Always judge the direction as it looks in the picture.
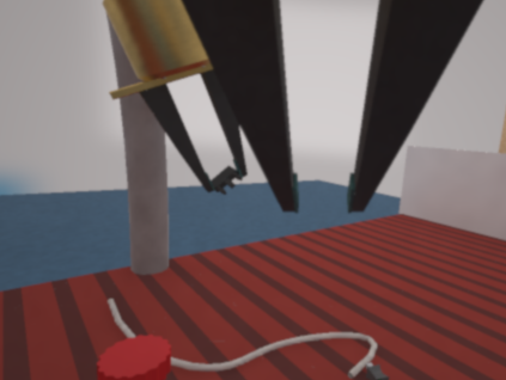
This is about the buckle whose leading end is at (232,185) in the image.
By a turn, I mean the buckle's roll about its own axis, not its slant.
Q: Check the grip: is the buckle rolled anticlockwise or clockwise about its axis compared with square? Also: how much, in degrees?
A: 17 degrees anticlockwise

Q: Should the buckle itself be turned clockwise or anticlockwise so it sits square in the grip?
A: clockwise
